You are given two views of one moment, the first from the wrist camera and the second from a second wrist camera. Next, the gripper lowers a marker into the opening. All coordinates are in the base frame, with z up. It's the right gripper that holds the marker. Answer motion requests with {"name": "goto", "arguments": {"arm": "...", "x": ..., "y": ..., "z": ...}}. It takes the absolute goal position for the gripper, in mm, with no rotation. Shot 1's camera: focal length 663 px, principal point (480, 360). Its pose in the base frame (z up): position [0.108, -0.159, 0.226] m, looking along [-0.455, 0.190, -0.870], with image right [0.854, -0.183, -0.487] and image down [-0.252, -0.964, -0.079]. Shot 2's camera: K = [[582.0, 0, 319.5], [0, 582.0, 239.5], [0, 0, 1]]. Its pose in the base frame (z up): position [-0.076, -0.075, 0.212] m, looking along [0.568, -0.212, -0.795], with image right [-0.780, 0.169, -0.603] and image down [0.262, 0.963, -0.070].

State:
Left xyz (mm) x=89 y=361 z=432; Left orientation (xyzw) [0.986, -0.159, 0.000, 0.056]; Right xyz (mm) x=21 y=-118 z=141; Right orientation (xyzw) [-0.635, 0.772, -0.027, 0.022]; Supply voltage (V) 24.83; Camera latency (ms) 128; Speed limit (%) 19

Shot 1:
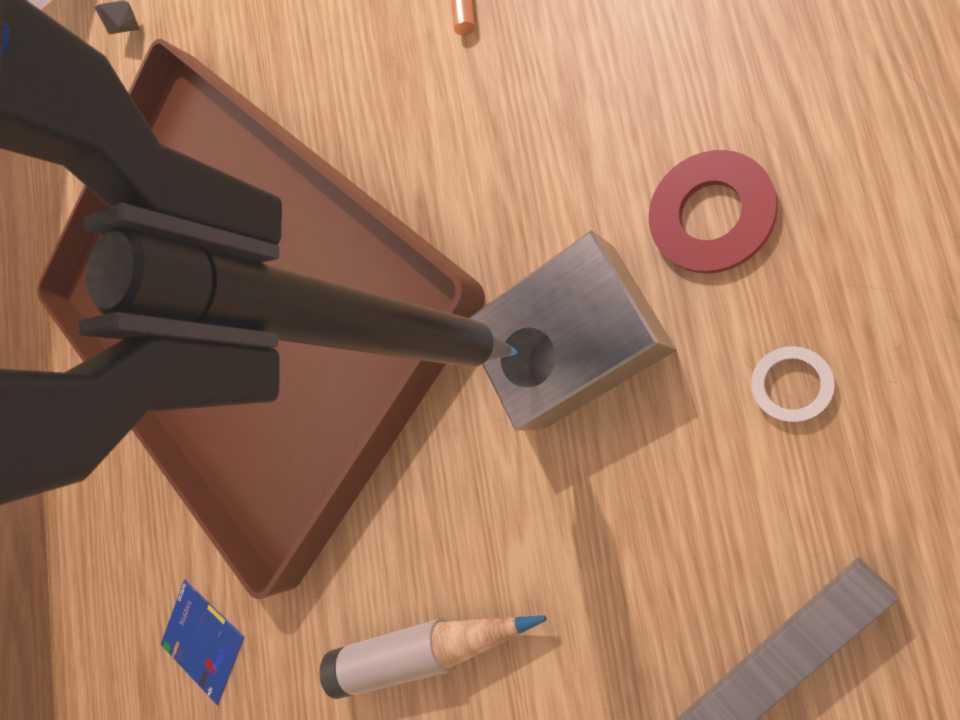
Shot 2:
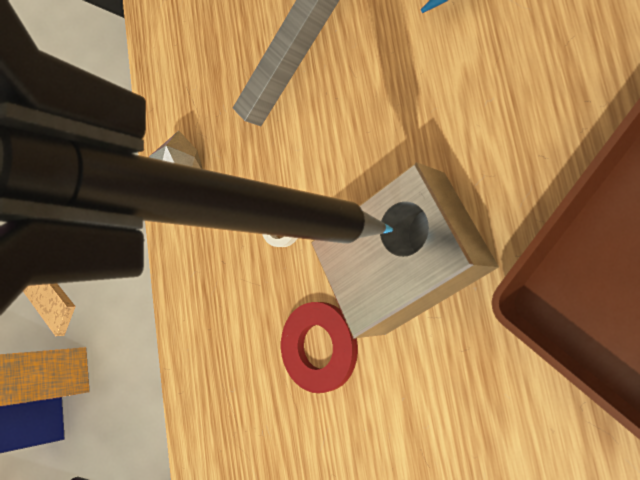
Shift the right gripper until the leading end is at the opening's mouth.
{"name": "goto", "arguments": {"arm": "right", "x": 21, "y": -119, "z": 132}}
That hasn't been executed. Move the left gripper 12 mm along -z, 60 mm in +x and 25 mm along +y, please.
{"name": "goto", "arguments": {"arm": "left", "x": 149, "y": 386, "z": 420}}
